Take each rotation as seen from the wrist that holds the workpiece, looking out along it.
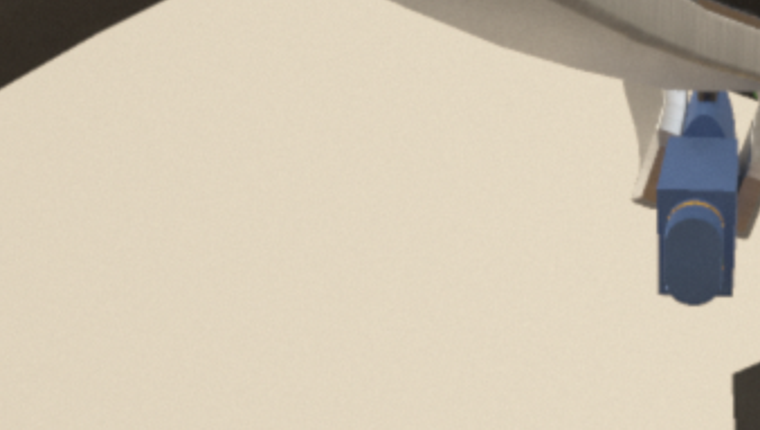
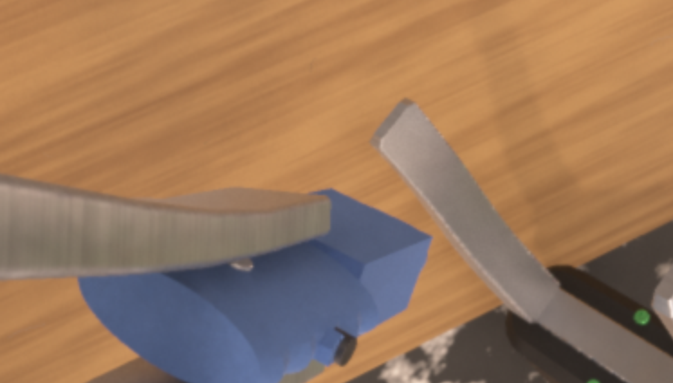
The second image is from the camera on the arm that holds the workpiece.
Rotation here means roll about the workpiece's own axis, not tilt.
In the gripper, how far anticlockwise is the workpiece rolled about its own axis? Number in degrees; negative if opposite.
-19
